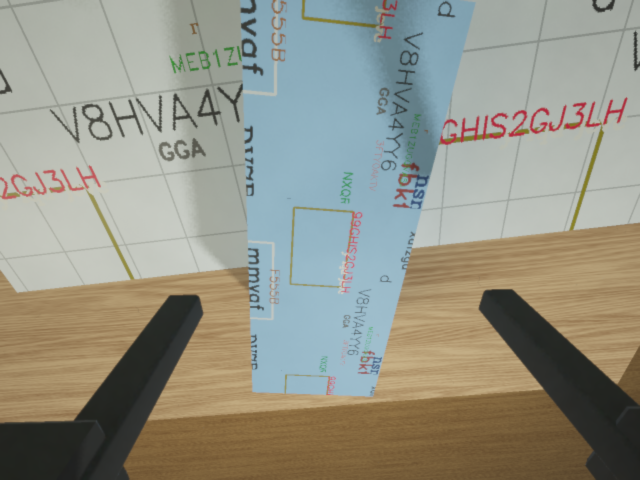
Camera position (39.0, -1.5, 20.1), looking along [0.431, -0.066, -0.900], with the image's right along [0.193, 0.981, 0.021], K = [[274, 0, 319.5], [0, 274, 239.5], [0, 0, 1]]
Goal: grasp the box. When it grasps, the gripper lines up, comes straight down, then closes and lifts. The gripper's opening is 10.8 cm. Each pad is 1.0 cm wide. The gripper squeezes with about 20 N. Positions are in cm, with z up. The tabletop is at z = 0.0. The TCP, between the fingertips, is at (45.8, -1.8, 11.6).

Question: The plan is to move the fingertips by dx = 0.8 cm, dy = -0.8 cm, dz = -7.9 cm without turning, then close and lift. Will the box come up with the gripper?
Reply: Yes.
